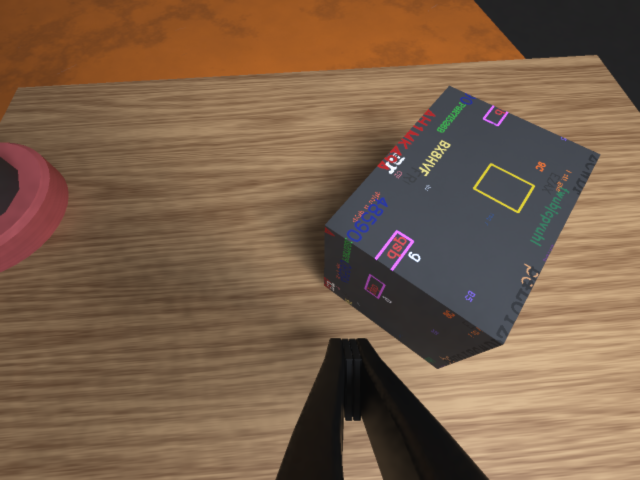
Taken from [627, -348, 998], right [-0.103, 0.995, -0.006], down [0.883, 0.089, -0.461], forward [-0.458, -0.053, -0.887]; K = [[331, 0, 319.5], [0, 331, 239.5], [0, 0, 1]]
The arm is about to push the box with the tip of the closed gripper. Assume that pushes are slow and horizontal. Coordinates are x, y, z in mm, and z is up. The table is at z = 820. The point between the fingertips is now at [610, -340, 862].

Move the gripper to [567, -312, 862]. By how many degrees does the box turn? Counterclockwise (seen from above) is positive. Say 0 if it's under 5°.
0

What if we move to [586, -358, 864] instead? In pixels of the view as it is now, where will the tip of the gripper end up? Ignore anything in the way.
[308, 299]
